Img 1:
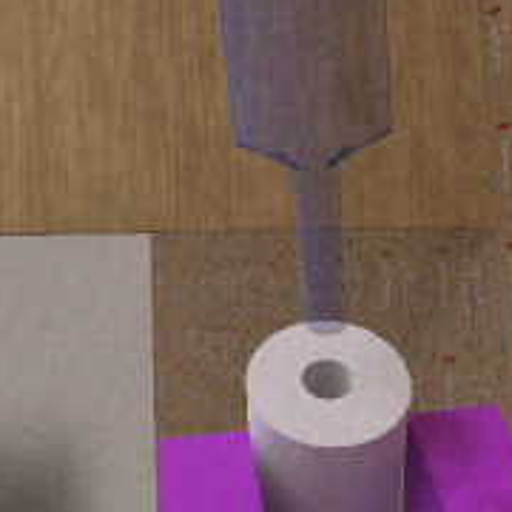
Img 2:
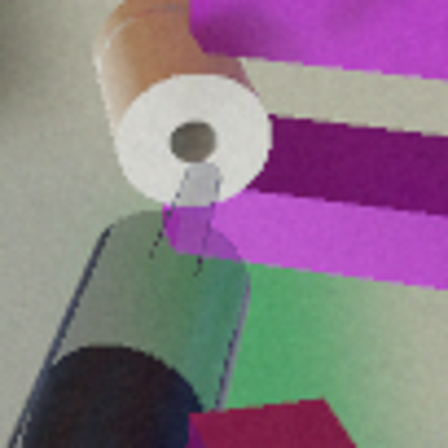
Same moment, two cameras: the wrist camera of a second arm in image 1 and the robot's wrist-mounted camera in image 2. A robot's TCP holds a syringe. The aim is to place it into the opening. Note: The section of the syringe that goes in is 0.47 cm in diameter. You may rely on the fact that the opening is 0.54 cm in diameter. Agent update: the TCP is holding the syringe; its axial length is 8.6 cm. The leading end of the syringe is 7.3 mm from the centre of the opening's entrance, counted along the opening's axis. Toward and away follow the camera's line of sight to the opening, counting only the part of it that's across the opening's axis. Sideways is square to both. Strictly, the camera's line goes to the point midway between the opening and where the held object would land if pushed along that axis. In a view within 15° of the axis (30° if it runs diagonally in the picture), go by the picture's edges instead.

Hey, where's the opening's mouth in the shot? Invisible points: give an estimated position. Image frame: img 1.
(327,379)
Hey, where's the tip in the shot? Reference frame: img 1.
(327,326)
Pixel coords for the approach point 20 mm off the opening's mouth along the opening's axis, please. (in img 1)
(332,227)
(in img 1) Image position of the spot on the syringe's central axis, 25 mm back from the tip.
(307,77)
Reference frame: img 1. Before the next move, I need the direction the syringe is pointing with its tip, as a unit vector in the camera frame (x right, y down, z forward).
[0.10, 0.96, 0.25]
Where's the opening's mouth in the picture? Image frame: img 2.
(193,141)
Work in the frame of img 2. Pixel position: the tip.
(203,176)
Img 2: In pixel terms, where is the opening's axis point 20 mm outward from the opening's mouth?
(229,240)
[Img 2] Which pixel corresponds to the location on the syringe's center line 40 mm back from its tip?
(121,418)
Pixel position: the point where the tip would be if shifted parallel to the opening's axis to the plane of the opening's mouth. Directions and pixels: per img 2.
(191,143)
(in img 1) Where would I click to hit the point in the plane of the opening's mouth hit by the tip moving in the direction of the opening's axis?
(325,377)
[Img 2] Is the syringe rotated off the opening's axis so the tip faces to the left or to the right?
Right
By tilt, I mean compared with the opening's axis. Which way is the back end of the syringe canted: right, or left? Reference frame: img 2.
It's canted left.
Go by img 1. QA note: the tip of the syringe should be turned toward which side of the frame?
Left
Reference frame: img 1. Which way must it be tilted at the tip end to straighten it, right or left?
left
